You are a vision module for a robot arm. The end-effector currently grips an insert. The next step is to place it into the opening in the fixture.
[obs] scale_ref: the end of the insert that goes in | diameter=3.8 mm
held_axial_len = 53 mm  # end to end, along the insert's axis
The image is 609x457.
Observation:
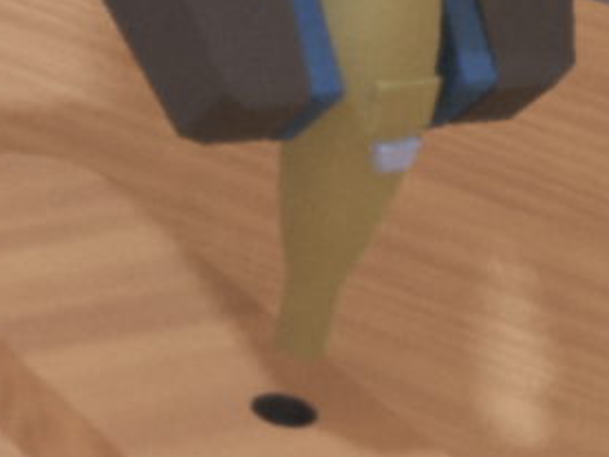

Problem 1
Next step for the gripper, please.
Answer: It's lined up and straight, so slide it straight in.
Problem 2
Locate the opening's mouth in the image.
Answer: (283, 410)
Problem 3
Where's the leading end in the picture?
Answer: (298, 346)
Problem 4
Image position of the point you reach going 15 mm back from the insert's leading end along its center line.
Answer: (343, 155)
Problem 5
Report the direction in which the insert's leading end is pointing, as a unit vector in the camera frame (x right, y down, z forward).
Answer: [-0.08, 0.85, 0.52]
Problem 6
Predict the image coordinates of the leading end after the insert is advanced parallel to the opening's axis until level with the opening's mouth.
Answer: (283, 410)
